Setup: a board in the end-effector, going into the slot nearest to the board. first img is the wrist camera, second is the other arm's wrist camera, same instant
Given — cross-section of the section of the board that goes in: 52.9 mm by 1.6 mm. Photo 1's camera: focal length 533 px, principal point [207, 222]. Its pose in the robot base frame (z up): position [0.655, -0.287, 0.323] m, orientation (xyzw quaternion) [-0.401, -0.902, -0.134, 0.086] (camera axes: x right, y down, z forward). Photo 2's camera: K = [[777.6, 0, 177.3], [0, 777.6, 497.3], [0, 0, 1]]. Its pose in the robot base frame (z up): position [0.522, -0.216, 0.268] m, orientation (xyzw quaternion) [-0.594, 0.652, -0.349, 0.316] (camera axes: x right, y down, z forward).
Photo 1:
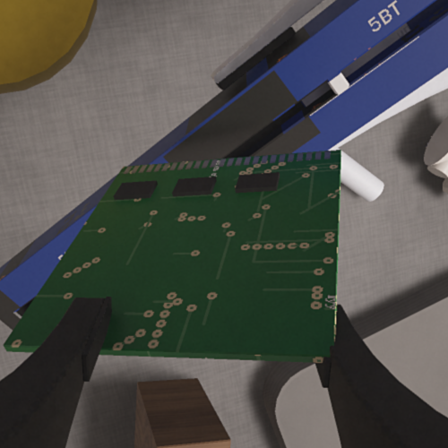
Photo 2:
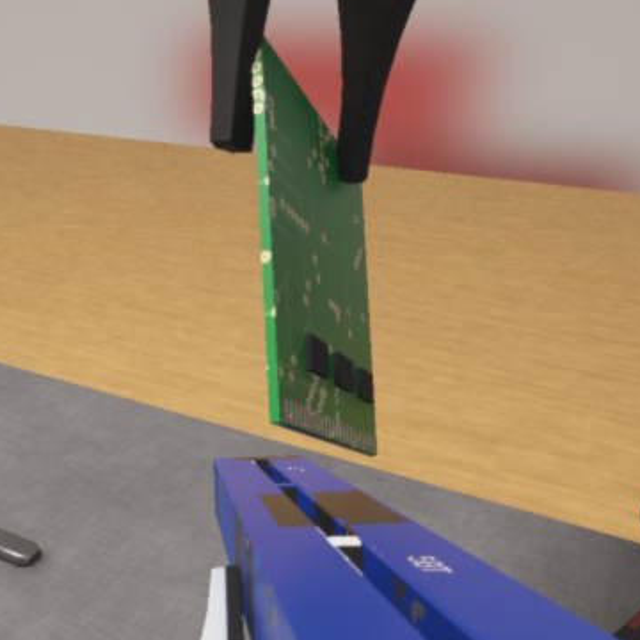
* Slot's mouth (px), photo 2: [310, 505]
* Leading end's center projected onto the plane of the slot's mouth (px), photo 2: [333, 503]

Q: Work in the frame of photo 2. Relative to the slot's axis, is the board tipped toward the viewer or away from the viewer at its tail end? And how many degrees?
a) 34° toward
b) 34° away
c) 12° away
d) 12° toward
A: c
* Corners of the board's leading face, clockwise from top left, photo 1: [125, 165], [338, 149], [338, 155], [127, 171]
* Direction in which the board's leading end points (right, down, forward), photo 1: [0.21, -0.58, 0.78]
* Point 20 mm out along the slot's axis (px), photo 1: [240, 188]

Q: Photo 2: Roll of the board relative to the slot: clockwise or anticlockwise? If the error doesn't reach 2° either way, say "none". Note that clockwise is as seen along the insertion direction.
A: Clockwise

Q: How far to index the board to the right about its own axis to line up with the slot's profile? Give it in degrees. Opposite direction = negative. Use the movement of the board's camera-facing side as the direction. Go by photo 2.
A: 29

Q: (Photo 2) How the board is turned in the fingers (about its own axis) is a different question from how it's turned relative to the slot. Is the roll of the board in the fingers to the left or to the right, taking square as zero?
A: Right

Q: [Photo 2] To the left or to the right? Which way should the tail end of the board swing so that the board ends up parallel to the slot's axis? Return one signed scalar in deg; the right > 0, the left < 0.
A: 2

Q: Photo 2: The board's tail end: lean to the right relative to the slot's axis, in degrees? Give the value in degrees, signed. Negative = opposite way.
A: -2
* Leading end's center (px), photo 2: [332, 442]
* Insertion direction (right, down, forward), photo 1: [0.05, -0.48, 0.88]
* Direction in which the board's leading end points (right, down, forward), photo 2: [0.04, 1.00, -0.07]
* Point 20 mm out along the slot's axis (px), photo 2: [308, 389]
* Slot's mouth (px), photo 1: [240, 155]

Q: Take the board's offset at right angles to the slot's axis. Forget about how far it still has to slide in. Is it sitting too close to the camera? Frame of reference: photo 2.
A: No

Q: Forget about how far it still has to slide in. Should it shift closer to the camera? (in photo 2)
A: Yes
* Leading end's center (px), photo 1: [226, 161]
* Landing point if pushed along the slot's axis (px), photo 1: [227, 145]
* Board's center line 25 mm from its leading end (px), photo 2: [325, 300]
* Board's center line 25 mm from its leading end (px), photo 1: [202, 222]

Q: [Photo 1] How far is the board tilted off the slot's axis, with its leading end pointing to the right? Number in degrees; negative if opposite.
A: 10
